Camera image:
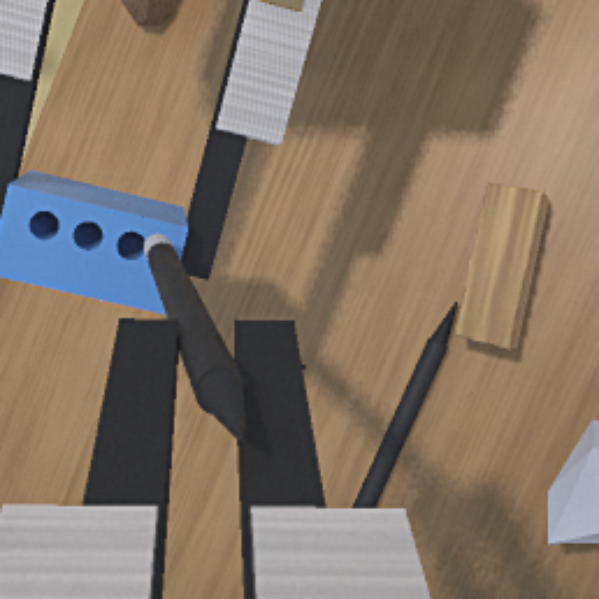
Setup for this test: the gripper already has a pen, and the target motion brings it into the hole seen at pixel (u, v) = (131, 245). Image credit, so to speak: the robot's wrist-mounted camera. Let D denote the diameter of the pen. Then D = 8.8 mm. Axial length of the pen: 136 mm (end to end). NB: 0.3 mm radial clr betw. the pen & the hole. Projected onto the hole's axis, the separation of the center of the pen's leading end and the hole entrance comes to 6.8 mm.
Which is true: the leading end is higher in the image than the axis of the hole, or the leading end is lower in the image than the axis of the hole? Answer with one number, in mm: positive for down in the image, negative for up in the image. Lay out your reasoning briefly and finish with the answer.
Leading end at (157, 247), hole at (131, 245)
Gap along the axis ≈ 6.8 mm
Pushed straight in, it lands at (157, 242)
Its miss has a component of 2.8 px up in the image
Scale that way ≈ 3.07 px/mm
Offset = 2.8 / 3.07 = 0.9 mm
Final answer: -0.9
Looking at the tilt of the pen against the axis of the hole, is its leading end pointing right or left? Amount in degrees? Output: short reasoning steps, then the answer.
Leading end at (157, 247)
50 mm back along its center line: (175, 288)
If it were straight, that would be at (158, 286)
The difference has a component of 17.8 px right
At about 4.01 px/mm, that's 17.8 / 4.01 = 4.4 mm
Its back end leans asin(4.4 / 50) = 5° that way, so its leading end points left
Final answer: left, 5°
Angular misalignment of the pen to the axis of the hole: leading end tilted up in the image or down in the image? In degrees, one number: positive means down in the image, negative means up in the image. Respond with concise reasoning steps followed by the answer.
Leading end at (157, 247)
50 mm back along its center line: (175, 288)
If it were straight, that would be at (158, 286)
The difference has a component of 2.2 px down in the image
At about 3.89 px/mm, that's 2.2 / 3.89 = 0.6 mm
Its back end leans asin(0.6 / 50) = 1° that way, so its leading end points up in the image
Final answer: -1
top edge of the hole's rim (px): (131, 231)
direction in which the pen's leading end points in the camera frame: [-0.16, -0.17, 0.97]
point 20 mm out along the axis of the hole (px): (129, 259)
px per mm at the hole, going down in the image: 3.1
